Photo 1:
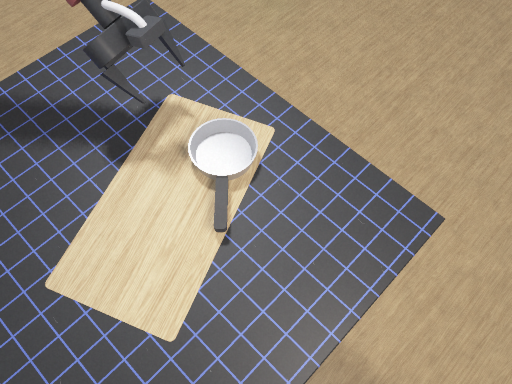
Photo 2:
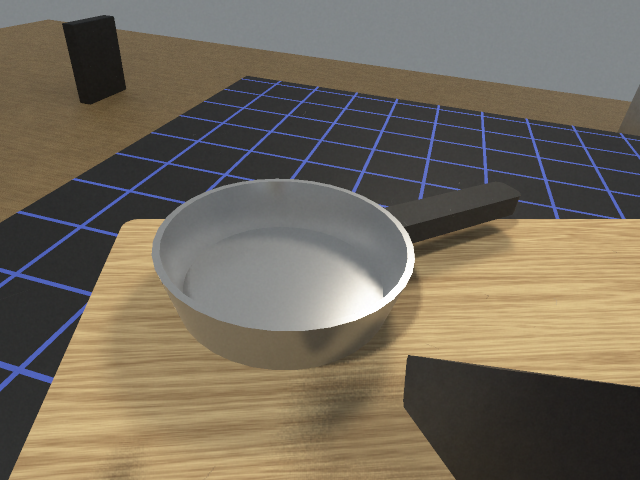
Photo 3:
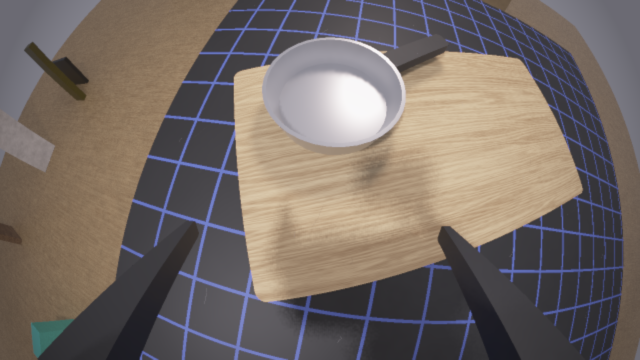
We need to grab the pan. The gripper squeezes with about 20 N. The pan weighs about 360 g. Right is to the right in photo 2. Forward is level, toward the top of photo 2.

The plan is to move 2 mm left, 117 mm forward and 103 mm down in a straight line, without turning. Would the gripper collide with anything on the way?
Yes.
